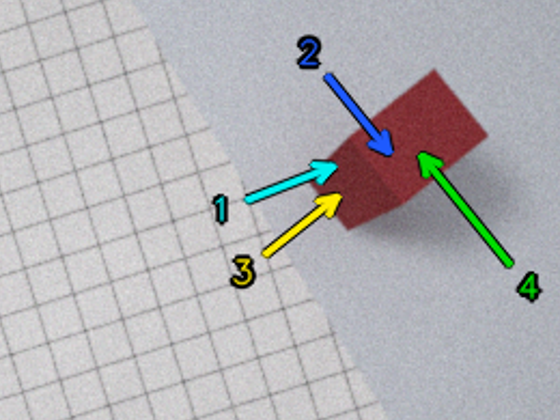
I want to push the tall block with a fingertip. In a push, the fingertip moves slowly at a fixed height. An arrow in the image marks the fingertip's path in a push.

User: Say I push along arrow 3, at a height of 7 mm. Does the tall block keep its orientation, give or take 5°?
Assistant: Yes
